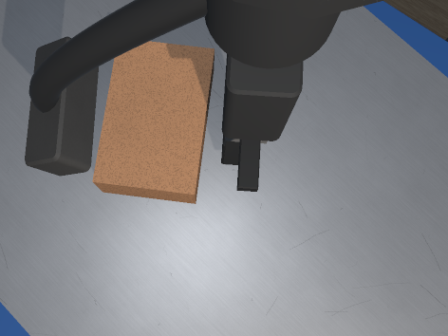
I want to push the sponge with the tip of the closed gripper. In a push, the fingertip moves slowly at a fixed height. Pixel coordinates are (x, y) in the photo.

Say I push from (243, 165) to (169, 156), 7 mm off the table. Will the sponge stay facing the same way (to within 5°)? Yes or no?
No
